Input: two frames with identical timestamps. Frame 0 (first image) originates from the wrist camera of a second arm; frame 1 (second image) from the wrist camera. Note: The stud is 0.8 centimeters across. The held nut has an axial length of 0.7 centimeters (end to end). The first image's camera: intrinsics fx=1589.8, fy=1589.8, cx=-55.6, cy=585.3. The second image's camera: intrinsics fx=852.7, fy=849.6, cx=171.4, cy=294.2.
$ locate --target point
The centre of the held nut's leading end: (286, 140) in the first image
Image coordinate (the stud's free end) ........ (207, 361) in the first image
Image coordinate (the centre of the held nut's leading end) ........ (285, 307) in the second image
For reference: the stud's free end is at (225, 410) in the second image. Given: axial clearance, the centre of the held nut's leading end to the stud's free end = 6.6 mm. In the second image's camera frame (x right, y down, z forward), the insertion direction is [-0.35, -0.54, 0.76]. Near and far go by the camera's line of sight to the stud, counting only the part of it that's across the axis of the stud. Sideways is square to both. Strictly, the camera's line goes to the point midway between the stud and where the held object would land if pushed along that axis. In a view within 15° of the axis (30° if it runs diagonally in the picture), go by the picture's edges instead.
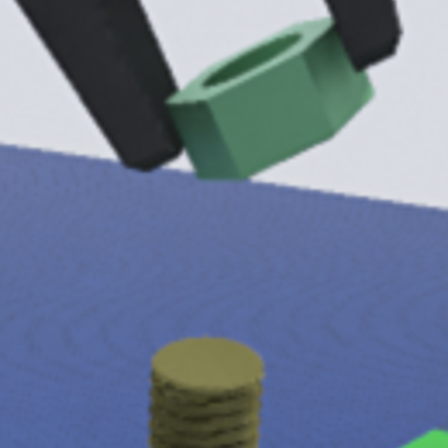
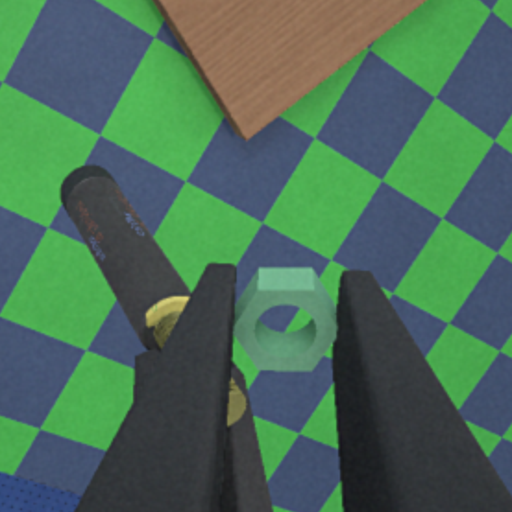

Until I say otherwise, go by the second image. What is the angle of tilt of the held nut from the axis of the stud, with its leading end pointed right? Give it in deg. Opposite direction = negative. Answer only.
19
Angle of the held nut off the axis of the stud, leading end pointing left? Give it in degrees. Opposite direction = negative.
-19
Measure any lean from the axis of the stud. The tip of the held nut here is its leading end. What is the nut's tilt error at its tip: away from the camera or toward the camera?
The tip is off by 20° away from the camera.
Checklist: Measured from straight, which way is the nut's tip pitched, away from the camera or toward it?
The tip is pitched 20° away from the camera.
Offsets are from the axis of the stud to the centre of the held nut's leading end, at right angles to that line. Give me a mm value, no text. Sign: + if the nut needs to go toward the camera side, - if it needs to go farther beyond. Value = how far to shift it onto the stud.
-18.4
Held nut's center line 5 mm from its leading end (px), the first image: (260, 81)
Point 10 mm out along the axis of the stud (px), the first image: (214, 225)
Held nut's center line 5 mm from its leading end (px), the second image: (285, 324)
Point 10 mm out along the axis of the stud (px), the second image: (251, 452)
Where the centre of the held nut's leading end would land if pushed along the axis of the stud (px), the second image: (264, 283)
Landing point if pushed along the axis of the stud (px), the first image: (280, 220)
